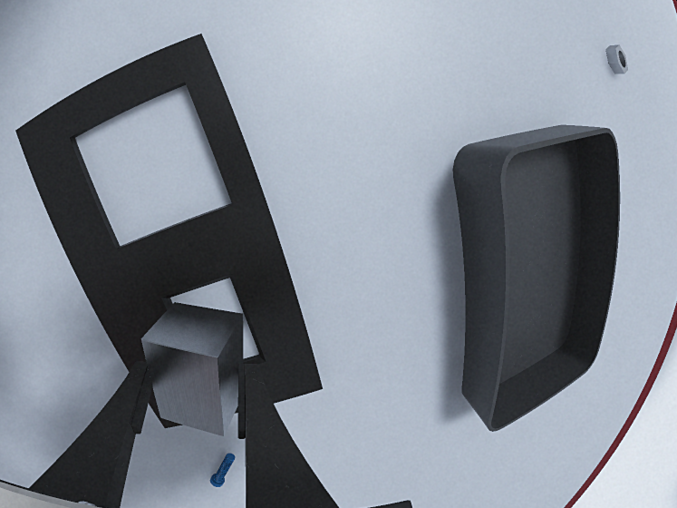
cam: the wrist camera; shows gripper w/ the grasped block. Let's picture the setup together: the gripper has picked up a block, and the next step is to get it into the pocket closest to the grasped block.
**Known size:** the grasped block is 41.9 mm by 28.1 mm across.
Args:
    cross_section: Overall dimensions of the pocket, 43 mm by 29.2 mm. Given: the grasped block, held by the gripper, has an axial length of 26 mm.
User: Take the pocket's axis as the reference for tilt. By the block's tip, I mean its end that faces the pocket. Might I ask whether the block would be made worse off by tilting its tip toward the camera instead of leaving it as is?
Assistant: Yes
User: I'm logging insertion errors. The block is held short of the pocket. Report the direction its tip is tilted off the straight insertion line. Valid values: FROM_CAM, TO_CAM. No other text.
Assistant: TO_CAM
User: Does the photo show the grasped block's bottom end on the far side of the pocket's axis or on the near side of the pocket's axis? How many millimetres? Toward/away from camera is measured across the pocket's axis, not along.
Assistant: far side, 0.7 mm
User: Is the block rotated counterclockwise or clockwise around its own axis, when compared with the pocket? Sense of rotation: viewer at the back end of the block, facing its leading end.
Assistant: clockwise
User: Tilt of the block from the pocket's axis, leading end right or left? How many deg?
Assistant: right, 17°
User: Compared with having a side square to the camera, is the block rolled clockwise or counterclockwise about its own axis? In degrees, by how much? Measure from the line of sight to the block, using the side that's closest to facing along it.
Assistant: counterclockwise, 27°
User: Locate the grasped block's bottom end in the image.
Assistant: x=211, y=350
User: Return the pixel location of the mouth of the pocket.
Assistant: x=215, y=331
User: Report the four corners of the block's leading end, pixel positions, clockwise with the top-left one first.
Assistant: x=174, y=301, x=243, y=313, x=243, y=392, x=186, y=378
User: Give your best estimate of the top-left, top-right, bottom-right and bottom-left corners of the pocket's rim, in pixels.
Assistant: x=167, y=300, x=229, y=279, x=260, y=359, x=203, y=375
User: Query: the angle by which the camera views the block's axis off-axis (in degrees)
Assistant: 46°
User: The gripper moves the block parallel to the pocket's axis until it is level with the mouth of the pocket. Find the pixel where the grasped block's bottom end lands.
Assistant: x=213, y=332
